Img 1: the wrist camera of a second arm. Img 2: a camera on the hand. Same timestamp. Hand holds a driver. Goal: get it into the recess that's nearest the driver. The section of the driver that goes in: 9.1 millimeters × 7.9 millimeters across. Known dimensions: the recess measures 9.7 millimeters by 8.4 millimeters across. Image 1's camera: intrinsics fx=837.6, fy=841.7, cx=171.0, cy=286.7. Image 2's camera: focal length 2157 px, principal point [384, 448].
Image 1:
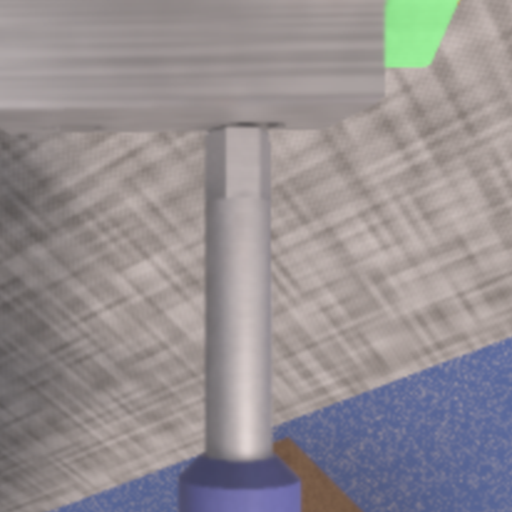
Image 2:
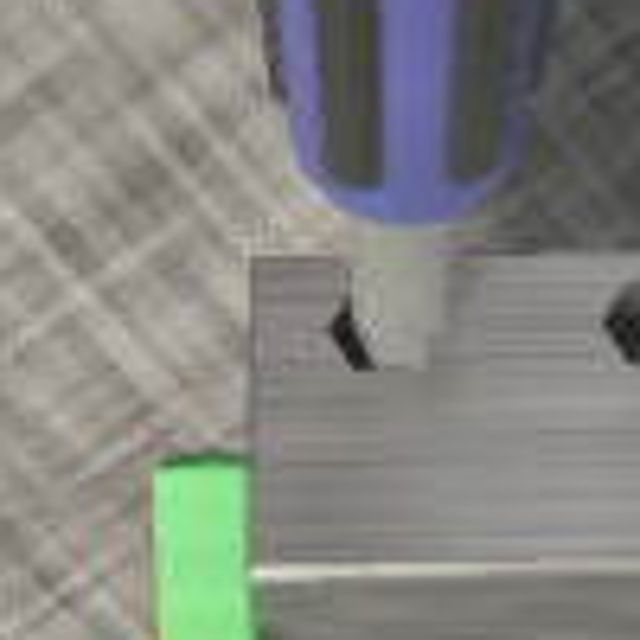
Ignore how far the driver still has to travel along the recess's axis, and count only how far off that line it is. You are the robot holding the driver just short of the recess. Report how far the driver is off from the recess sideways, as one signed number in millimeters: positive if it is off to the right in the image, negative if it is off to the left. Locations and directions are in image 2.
+2.2 mm

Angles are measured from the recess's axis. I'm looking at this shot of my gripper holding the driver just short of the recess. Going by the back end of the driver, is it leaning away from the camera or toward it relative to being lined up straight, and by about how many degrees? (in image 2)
Toward the camera, 8°

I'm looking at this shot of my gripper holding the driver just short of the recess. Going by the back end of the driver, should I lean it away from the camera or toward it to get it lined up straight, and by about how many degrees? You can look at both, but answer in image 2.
Away from the camera, 8°

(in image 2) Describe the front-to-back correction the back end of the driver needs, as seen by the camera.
Leaning away from the camera
